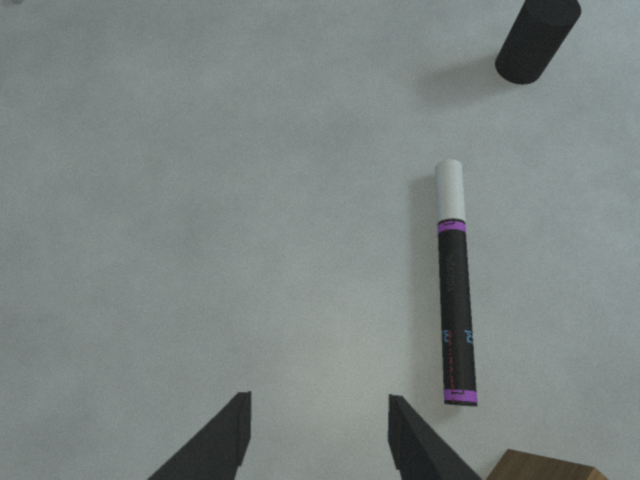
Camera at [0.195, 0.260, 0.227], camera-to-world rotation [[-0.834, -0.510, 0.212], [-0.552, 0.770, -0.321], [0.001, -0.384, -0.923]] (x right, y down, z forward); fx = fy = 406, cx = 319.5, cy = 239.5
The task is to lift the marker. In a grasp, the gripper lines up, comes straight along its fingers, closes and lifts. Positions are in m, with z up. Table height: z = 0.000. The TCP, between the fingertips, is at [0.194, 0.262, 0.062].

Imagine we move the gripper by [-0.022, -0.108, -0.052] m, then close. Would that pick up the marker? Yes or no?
Yes
